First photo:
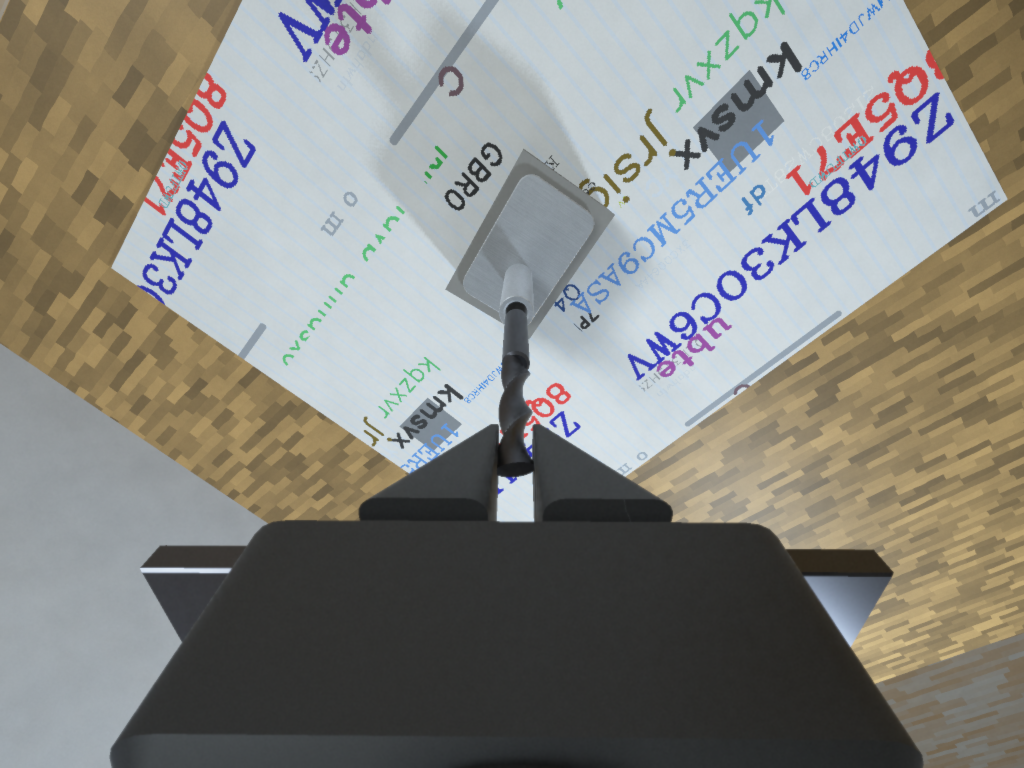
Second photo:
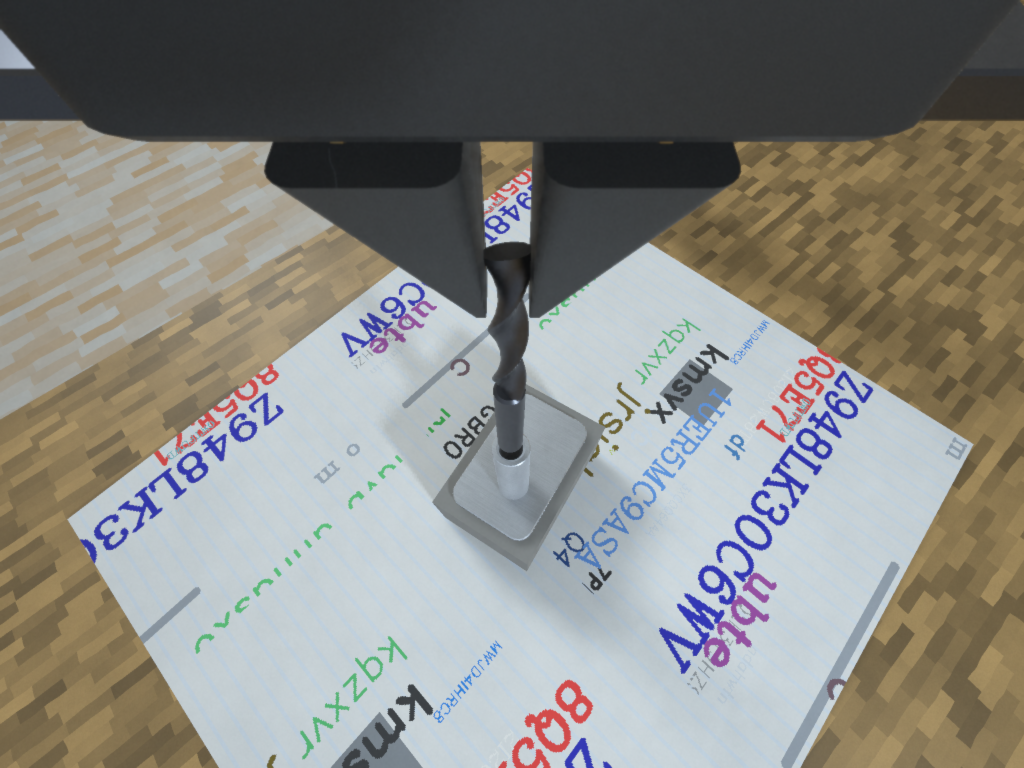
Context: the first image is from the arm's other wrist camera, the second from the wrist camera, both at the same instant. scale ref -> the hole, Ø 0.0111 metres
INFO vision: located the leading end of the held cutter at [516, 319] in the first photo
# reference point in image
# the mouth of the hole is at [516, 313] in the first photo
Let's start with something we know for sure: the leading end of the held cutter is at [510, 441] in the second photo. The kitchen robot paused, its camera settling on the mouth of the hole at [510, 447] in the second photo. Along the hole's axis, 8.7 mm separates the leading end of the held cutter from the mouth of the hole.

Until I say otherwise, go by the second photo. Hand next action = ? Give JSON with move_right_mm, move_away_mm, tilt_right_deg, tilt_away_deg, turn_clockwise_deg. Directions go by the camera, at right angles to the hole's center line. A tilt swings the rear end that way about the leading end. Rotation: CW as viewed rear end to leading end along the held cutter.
{"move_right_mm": 0.0, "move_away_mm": 0.1, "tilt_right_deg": -1, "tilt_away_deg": 0, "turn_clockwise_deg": 0}
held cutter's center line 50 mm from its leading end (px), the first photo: [515, 363]
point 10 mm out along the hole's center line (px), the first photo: [516, 319]
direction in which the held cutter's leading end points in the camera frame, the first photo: [0.01, -0.48, 0.88]
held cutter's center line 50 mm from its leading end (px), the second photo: [509, 390]
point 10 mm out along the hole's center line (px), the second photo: [510, 440]
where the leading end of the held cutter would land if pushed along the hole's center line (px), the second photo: [510, 447]
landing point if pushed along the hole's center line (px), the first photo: [516, 313]
